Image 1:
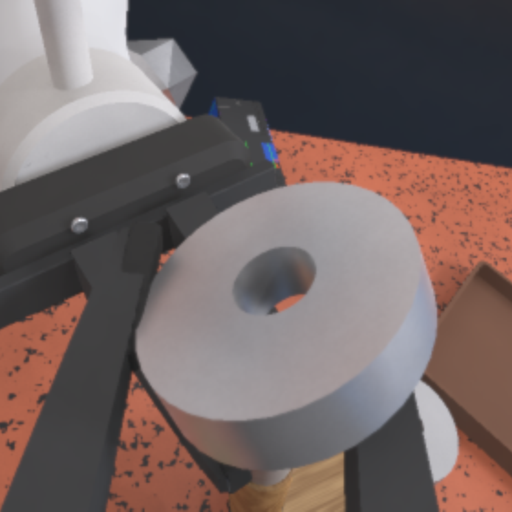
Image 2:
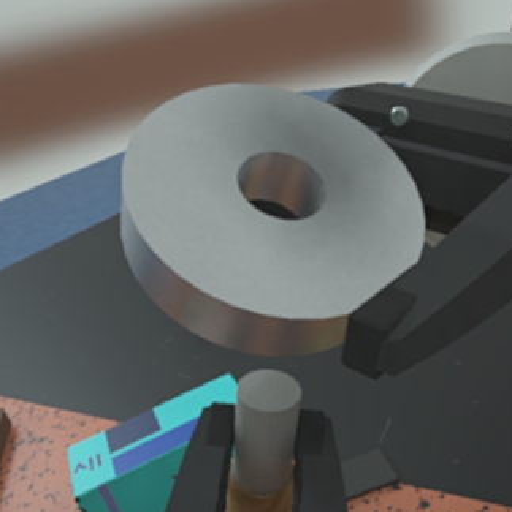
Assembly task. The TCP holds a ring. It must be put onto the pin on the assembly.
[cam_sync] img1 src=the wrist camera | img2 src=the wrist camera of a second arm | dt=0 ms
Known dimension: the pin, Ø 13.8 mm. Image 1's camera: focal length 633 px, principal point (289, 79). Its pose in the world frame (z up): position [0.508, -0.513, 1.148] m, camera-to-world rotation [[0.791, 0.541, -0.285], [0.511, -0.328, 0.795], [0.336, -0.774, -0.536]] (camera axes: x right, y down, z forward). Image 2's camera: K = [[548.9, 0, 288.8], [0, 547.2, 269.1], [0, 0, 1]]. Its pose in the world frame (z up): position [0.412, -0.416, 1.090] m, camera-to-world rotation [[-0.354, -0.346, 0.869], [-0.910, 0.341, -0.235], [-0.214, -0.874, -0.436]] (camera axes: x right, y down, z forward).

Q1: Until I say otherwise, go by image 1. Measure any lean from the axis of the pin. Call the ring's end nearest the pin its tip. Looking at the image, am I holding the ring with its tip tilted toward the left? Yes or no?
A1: No
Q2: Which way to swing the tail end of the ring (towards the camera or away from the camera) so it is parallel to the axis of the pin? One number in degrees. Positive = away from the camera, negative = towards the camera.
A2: -12
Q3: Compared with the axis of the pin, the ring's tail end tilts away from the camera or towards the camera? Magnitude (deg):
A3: 12 deg away
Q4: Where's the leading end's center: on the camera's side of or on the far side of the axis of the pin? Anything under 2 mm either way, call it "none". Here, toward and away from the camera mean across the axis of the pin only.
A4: Far side
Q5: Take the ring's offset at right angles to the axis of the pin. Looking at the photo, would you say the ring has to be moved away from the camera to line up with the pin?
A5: No
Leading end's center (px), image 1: (296, 327)
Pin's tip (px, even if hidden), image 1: (272, 419)
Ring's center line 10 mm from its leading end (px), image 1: (278, 288)
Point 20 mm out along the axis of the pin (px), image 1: (280, 384)
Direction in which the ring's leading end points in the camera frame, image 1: [0.32, 0.84, 0.44]
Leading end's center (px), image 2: (265, 230)
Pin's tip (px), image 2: (269, 389)
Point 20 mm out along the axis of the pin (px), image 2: (275, 310)
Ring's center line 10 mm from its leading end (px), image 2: (279, 193)
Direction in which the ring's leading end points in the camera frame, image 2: [-0.25, 0.56, 0.79]
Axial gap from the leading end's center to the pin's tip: 37.6 mm
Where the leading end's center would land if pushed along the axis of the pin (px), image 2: (254, 394)
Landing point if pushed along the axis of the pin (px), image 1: (279, 403)
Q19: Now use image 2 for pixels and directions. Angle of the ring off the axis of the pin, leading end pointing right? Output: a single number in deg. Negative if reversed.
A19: -11
